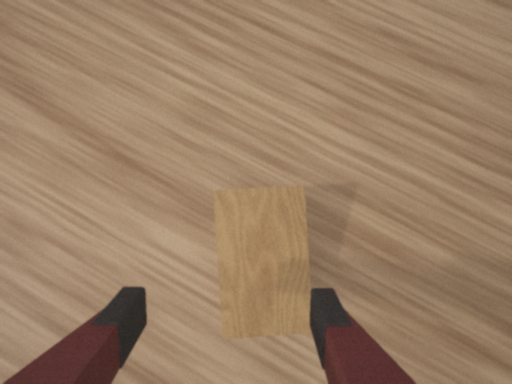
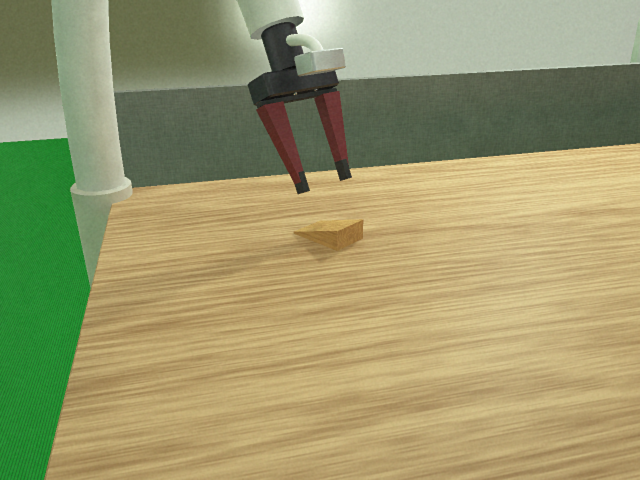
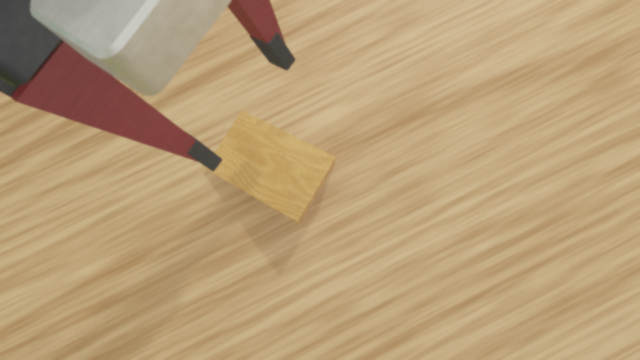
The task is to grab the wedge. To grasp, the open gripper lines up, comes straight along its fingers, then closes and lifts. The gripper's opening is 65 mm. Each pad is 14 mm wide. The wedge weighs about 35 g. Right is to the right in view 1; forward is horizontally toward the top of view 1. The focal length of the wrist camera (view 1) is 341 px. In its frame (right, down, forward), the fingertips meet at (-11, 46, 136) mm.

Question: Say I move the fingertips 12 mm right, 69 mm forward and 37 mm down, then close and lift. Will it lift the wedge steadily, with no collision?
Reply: No.
